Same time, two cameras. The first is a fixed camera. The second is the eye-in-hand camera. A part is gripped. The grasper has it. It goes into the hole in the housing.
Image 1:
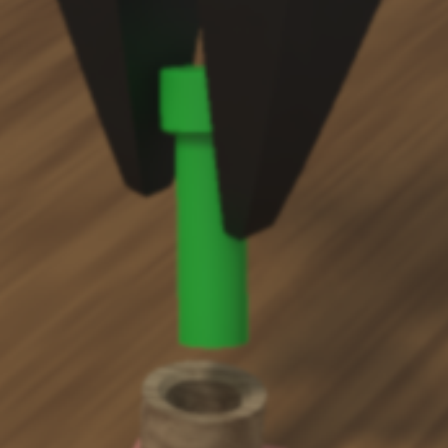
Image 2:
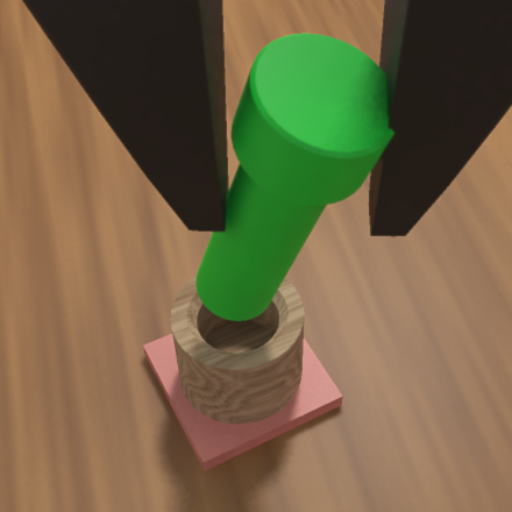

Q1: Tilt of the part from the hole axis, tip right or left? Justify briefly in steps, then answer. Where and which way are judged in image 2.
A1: Tip at (235, 285)
30 mm back along its center line: (283, 184)
If it were straight, that would be at (226, 146)
The difference has a component of 53.4 px right
At about 7.43 px/mm, that's 53.4 / 7.43 = 7.2 mm
Its back end leans asin(7.2 / 30) = 14° that way, so its tip points left
Final answer: left
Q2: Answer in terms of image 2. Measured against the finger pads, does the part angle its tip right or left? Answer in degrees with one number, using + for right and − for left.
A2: -15
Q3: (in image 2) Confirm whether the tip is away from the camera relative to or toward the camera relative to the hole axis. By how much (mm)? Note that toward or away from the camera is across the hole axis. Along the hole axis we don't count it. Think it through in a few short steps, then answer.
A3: Image 2: tip at (235, 285), hole at (237, 313)
Image 1: tip at (213, 341), hole at (204, 390)
Let g be the gap along the axis, d the offset away from image 2's camera, and s the offset to the right in image 2
s ≈ -0.2 mm
In image 2 it looks 4.7 mm out along the axis: 0.61 g + 0.79 d = 4.7
In image 1 it looks 9.1 mm out along the axis: 0.87 g - 0.4 d + 0.28 s = 9.1
Solving: g = 9.8 mm, d = -1.6 mm
Final answer: 1.6 mm toward
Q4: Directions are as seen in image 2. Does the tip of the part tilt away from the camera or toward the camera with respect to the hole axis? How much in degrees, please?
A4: 13 degrees away
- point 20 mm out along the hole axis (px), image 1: (210, 295)
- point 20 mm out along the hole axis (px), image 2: (233, 235)
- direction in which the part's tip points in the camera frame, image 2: [-0.33, 0.48, 0.81]
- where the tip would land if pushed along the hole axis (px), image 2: (237, 321)
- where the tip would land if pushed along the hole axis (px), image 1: (210, 388)
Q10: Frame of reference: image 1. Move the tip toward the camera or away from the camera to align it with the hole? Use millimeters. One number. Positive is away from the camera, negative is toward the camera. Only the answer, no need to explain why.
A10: -1.2
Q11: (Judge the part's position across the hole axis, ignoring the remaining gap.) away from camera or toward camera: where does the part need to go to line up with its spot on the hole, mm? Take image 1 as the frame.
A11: toward camera, 1.2 mm
